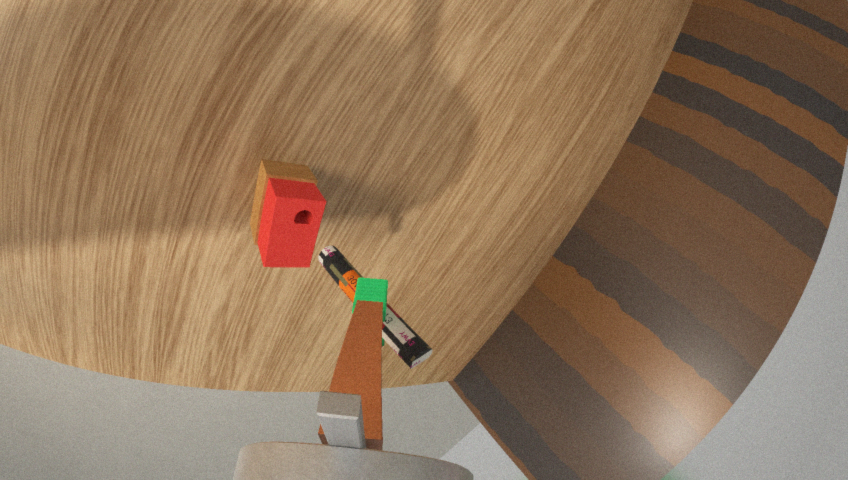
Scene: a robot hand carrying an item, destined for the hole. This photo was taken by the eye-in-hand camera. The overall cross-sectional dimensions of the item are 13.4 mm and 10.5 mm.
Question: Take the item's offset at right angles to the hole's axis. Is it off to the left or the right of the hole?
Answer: right
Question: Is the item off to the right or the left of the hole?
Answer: It's off to the right.
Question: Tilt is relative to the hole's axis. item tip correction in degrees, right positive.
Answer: 8
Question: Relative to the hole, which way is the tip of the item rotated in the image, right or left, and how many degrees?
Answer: Left, 8 degrees
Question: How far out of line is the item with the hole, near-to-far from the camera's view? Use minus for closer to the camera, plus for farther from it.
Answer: +2.1 mm
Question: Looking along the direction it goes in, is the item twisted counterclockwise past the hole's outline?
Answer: Yes.
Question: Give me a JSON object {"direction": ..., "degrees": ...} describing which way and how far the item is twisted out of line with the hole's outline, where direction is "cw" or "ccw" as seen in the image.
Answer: {"direction": "ccw", "degrees": 18}
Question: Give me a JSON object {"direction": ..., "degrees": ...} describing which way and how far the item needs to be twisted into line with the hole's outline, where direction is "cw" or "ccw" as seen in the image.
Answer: {"direction": "cw", "degrees": 18}
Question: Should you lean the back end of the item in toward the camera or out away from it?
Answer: toward
